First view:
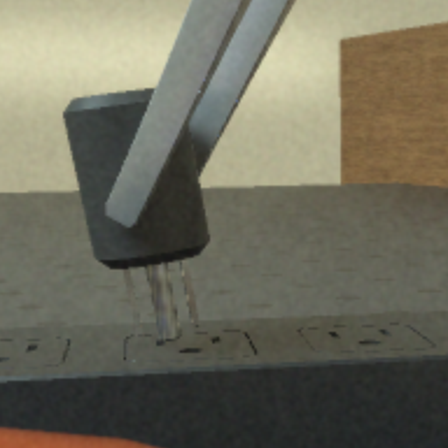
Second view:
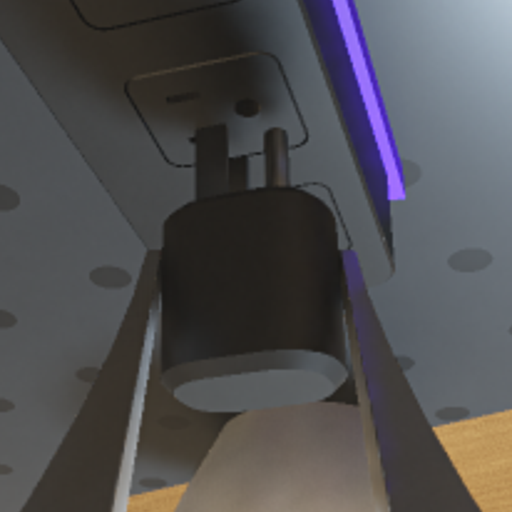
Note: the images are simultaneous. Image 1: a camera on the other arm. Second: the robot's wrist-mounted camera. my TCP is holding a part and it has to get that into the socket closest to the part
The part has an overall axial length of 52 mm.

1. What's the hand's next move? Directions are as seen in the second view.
Swing the part's tail end 2.8° left and 7.2° toward the camera, pivoting on its leading end. Shift the part 5.8 mm left and 2.7 mm toward the camera. Then push it straight in.
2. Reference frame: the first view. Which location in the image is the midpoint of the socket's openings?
(189,345)
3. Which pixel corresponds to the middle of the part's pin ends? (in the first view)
(169,333)
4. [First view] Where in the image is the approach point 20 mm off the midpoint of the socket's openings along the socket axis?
(184,258)
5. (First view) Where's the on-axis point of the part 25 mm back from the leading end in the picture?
(146,222)
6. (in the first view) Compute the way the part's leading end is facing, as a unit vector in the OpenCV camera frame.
[0.13, 0.94, 0.31]
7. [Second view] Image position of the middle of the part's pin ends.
(247,138)
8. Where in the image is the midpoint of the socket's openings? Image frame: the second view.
(218,113)
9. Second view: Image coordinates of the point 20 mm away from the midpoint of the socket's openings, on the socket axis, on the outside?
(214,195)
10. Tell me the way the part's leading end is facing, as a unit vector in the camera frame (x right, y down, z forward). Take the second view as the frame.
[-0.03, -0.88, 0.47]
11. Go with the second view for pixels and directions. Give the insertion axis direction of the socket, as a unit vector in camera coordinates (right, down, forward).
[0.02, -0.81, 0.58]
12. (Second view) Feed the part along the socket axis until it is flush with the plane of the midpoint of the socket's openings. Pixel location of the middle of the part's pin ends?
(247,123)
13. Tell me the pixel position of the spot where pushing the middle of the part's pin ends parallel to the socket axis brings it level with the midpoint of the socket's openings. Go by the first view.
(170,350)
